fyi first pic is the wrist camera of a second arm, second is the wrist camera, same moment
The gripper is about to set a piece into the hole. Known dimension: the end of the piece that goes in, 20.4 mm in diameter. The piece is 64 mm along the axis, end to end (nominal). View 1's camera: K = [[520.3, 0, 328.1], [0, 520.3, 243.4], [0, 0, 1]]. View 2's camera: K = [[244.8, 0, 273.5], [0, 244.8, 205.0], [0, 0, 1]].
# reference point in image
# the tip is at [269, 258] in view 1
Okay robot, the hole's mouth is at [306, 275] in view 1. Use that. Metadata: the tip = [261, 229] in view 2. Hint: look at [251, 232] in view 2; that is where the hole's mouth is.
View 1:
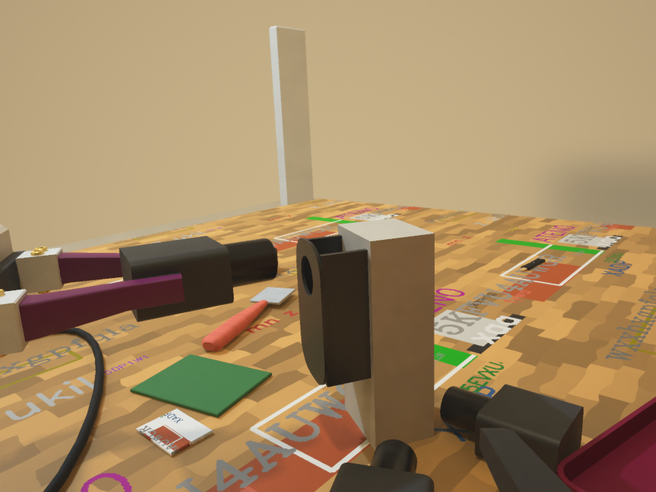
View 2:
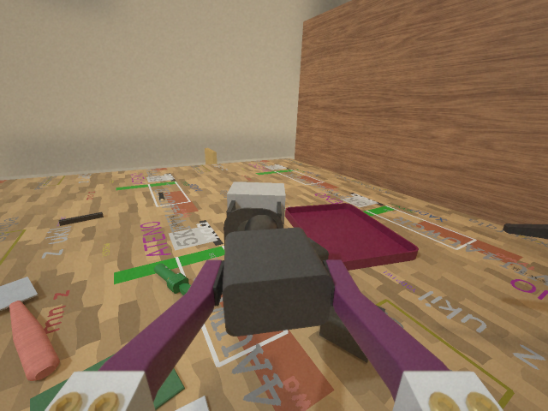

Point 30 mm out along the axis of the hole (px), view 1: [248, 284]
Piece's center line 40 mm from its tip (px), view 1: [185, 273]
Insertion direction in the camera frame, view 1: [0.95, -0.12, 0.30]
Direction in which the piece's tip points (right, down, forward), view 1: [0.88, -0.15, 0.44]
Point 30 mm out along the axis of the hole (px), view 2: [247, 256]
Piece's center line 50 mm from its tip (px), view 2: [273, 282]
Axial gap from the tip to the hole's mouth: 19.9 mm
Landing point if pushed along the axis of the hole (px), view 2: [262, 216]
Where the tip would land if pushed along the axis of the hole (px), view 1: [309, 253]

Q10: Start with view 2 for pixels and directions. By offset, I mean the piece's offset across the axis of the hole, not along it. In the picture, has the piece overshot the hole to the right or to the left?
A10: It has overshot to the right.

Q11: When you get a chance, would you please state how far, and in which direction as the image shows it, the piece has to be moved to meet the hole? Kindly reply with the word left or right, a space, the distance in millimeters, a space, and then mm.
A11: left 5.9 mm

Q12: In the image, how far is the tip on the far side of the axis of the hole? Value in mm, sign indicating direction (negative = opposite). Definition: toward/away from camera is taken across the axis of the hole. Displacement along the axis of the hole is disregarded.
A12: -14.1

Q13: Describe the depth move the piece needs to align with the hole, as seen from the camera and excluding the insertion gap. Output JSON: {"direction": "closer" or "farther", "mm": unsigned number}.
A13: {"direction": "farther", "mm": 14.1}

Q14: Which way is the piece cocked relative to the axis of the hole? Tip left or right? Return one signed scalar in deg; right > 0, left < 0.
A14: -9
